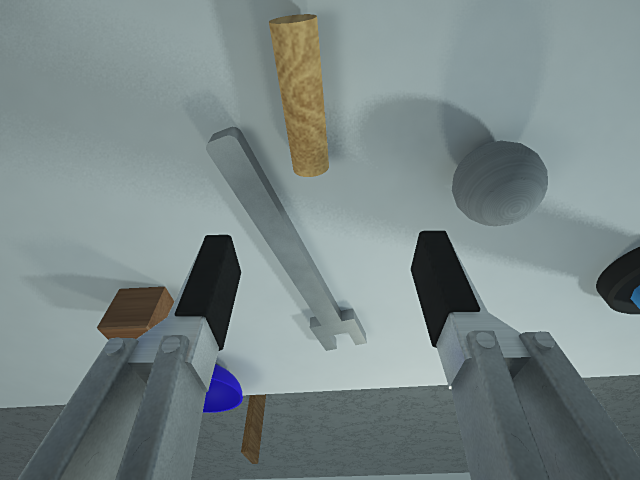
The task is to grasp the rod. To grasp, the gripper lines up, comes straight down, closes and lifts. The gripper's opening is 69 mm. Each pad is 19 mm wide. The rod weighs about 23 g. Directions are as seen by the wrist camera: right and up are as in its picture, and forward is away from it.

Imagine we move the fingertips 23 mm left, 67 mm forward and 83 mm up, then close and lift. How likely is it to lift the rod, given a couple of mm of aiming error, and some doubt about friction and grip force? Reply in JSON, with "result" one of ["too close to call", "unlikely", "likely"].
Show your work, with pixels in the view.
Open fingertips: [226, 110] and [342, 107]
Their height above the table: 10 mm
Way in: clear.
The fingers overlap it by 14 mm from their tips.
Width at the pads: 24 mm
Once gripped, the pads press on it head-on.
Weight: about 23 g
Center of mass: [303, 104], 3 mm horizontally from the middle of where it's gripped
The pads can hold that.
Answer: {"result": "likely"}

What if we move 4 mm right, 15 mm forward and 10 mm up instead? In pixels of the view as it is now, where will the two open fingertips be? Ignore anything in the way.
[254, 229] and [412, 226]

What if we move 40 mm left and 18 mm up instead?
[134, 208] and [310, 204]

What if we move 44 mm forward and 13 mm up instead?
[258, 226] and [389, 224]

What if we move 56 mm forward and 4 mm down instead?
[262, 257] and [385, 254]
